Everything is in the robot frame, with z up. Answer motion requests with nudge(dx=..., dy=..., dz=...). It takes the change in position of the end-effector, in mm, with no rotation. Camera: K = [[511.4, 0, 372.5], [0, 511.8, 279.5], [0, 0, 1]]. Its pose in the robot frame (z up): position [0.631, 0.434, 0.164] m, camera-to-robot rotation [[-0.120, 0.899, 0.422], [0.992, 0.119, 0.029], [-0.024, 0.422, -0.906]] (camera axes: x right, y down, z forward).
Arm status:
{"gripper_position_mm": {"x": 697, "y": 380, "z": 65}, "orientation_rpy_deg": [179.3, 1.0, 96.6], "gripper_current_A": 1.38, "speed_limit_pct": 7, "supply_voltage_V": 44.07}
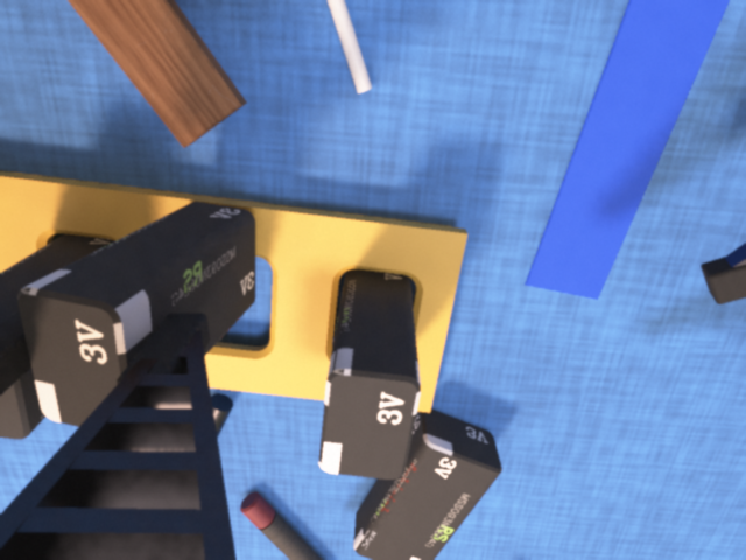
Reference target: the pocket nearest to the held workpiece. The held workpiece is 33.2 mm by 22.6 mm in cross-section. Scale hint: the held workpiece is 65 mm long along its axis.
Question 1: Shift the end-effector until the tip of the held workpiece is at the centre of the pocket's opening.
nudge(dx=20, dy=2, dz=-2)
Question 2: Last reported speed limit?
7%
